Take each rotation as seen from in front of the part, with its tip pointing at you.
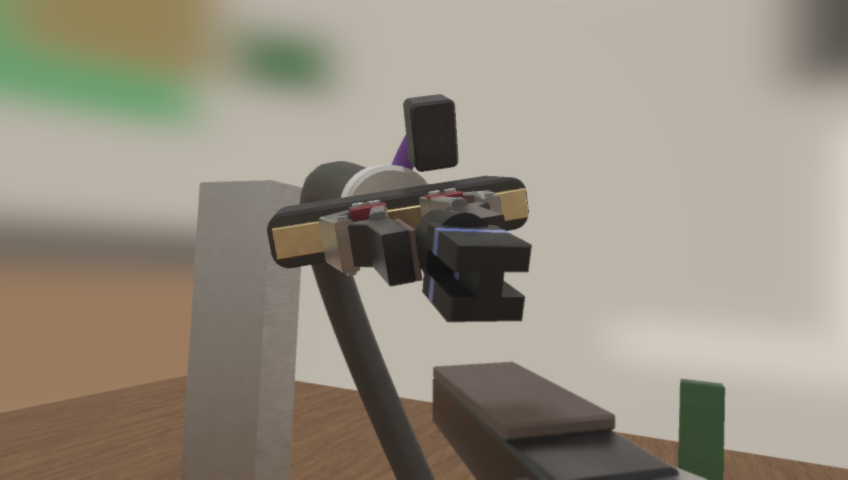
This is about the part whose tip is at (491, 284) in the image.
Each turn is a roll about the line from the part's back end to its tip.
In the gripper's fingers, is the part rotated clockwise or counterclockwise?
clockwise

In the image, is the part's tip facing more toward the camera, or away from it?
toward
